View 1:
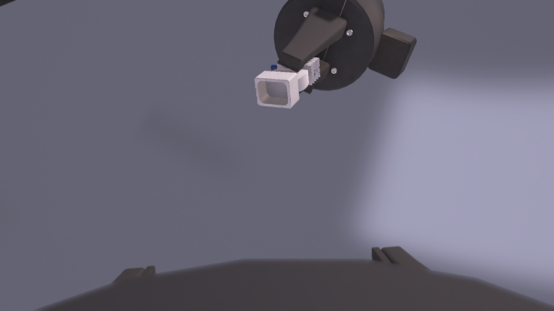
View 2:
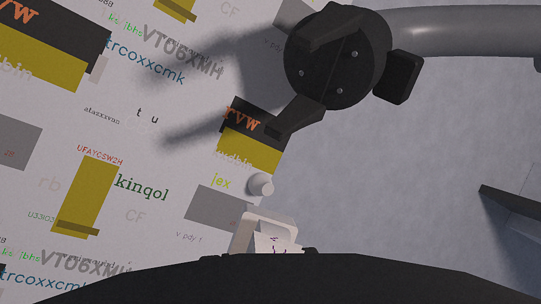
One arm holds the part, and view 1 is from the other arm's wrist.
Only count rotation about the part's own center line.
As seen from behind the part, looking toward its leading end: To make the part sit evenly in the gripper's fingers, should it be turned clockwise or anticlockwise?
anticlockwise
